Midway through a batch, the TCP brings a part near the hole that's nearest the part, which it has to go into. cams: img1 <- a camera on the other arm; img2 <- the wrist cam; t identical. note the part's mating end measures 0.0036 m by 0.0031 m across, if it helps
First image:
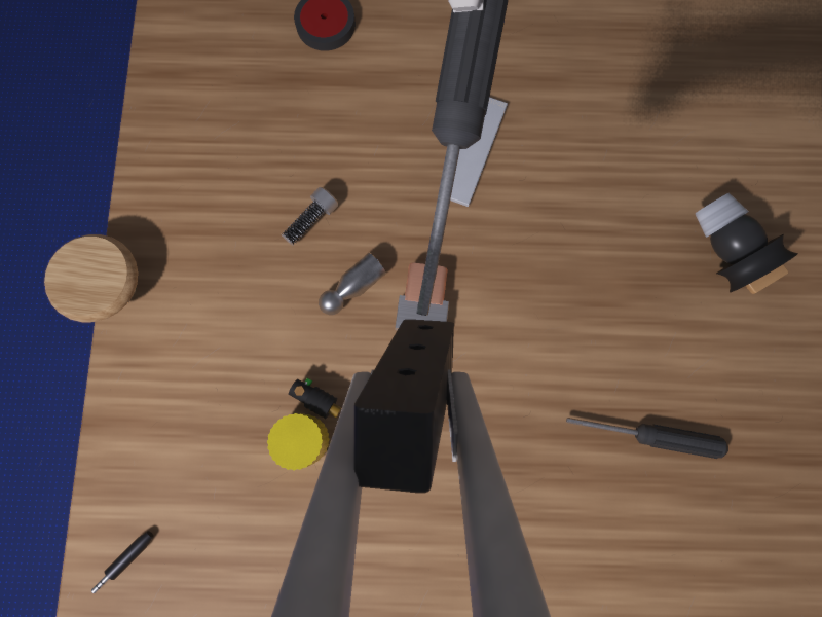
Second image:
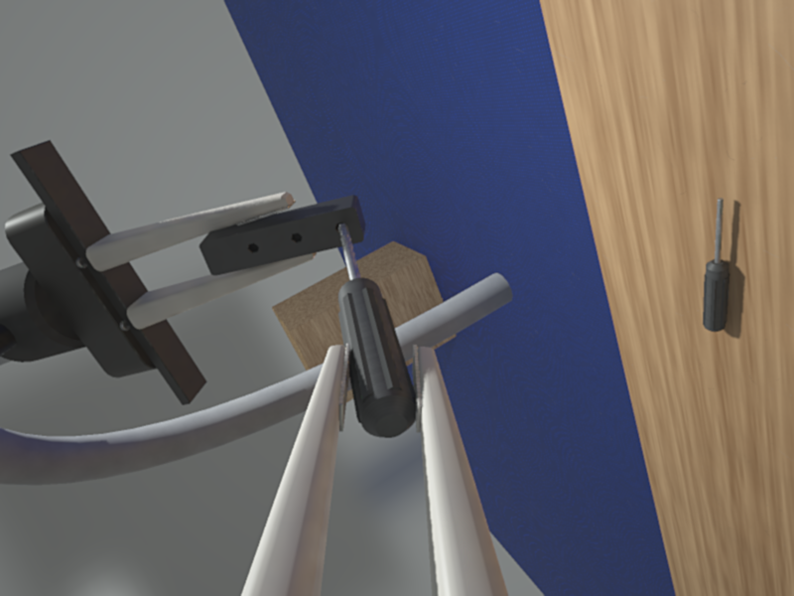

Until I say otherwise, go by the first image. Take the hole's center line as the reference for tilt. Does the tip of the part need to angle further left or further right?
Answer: Further right
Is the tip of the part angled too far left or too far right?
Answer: Too far left
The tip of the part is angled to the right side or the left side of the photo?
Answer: It is angled to the left side.
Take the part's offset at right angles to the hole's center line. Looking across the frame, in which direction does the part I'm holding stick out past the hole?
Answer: To the left.
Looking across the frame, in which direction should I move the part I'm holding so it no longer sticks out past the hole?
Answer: To the right.
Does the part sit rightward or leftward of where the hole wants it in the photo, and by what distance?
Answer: Leftward, 1.0 mm
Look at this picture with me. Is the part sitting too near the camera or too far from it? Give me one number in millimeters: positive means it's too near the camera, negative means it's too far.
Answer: -1.5 mm
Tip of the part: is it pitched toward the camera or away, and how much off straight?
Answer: Toward, 7.7°
